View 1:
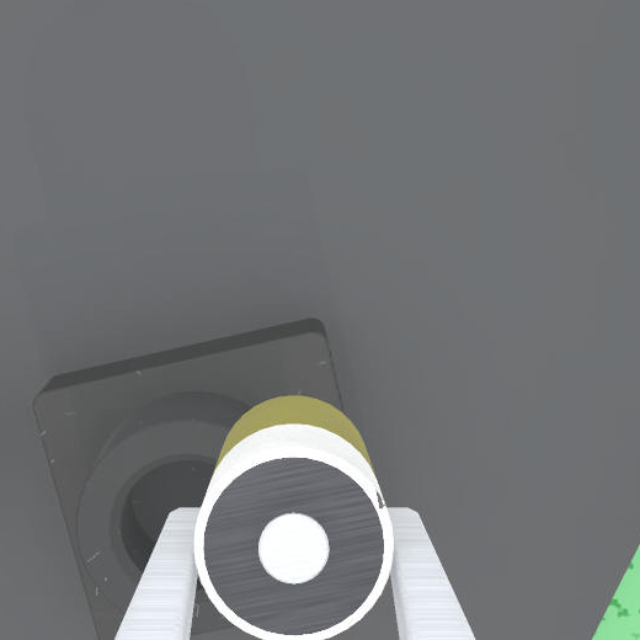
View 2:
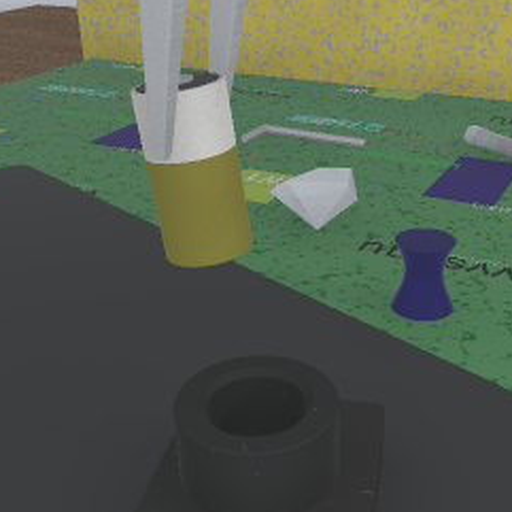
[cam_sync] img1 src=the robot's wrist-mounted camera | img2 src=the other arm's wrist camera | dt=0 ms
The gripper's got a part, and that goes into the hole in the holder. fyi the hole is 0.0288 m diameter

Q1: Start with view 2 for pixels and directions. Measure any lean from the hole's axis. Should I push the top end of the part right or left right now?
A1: Right
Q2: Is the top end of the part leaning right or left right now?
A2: Left
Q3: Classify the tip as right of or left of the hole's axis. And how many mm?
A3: 10.7 mm left
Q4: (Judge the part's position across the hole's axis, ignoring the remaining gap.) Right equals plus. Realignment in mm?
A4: 10.7 mm
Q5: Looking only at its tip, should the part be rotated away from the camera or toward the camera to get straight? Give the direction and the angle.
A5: Away from the camera, 3°
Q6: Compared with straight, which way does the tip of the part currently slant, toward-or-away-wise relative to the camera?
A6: Toward the camera
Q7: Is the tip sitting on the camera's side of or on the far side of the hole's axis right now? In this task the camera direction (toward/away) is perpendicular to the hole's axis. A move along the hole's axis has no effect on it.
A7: far side
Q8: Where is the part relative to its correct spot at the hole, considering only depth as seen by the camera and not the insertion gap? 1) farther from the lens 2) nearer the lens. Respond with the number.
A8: 1
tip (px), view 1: x=294, y=469
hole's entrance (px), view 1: x=188, y=529
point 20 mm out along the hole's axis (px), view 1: x=179, y=569
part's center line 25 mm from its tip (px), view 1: x=293, y=502
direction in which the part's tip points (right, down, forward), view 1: [0.01, -0.07, 1.00]
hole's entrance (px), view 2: x=256, y=399
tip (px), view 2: x=210, y=249
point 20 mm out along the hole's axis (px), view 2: x=253, y=339
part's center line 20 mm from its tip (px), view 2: x=197, y=186
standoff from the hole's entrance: 33.3 mm
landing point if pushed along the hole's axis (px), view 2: x=217, y=344
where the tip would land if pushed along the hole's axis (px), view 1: x=293, y=416
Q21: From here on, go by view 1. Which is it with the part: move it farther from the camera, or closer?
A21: Move it farther from the camera, 26.8 mm.
